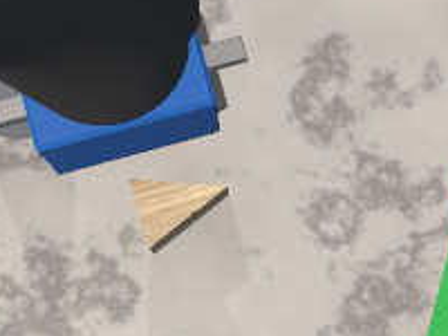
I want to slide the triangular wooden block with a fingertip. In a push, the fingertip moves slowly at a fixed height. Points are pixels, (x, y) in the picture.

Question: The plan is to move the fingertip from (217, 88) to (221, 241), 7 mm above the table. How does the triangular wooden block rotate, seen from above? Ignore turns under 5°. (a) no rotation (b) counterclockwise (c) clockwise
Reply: c
